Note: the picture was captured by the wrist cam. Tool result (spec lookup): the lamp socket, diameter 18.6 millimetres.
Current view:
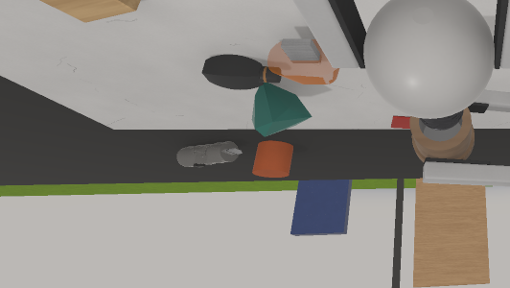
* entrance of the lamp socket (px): [440, 120]
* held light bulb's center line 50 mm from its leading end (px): [425, 28]
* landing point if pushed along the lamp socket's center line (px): [445, 135]
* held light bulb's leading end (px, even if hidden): [441, 109]
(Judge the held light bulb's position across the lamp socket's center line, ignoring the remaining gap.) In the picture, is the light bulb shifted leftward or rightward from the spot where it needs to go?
It's shifted rightward.
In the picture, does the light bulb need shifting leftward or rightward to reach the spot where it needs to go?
It needs shifting leftward.
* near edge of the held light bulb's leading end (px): [444, 129]
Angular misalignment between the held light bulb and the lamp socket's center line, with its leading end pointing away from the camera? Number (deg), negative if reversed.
+1
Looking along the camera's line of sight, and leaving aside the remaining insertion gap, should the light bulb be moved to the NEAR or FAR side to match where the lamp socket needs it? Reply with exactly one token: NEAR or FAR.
FAR
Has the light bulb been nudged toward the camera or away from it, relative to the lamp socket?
Toward it
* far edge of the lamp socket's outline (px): [437, 101]
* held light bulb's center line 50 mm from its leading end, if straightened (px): [427, 25]
